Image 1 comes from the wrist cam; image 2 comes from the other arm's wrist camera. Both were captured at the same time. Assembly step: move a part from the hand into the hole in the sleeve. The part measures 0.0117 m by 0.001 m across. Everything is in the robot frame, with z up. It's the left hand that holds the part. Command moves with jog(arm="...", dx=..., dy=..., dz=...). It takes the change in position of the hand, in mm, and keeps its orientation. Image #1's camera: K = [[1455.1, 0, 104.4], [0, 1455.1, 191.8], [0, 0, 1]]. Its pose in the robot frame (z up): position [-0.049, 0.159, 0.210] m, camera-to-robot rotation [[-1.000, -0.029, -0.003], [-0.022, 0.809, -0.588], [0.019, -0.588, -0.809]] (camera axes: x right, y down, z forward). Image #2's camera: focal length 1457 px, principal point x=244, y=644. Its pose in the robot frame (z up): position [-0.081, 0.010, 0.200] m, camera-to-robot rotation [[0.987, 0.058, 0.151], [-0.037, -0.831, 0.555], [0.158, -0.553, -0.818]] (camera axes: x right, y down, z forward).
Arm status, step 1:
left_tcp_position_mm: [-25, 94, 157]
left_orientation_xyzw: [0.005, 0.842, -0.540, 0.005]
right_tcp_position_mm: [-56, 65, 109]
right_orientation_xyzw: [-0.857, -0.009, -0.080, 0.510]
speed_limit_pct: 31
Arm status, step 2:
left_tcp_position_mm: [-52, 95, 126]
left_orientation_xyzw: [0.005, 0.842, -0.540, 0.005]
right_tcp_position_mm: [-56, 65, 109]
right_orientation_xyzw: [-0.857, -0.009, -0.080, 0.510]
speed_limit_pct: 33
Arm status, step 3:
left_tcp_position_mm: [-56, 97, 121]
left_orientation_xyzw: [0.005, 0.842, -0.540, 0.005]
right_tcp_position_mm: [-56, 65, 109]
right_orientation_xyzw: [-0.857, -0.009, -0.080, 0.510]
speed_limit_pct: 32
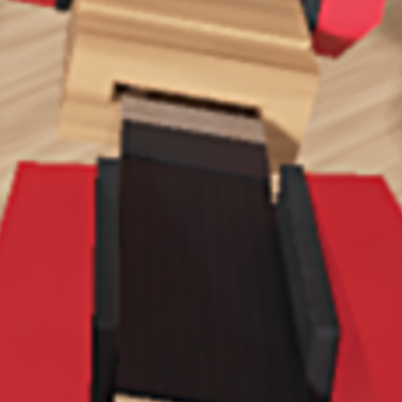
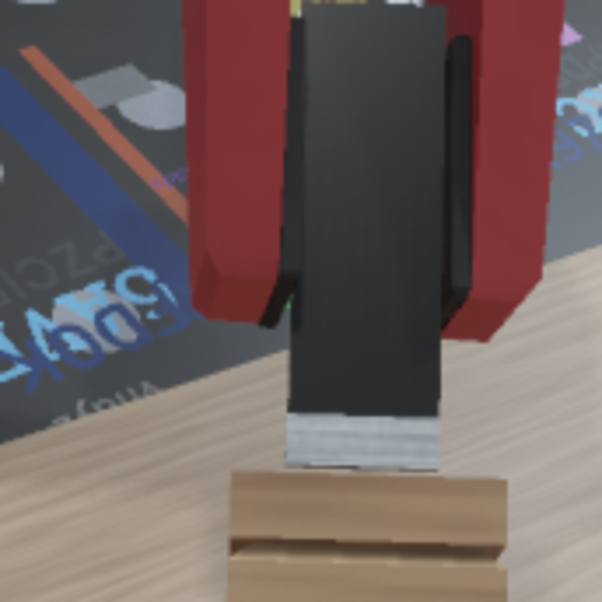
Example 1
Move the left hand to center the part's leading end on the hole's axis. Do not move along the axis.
jog(arm="left", dx=0, dy=0, dz=0)
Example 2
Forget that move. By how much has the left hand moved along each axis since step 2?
[-4, 2, -5]
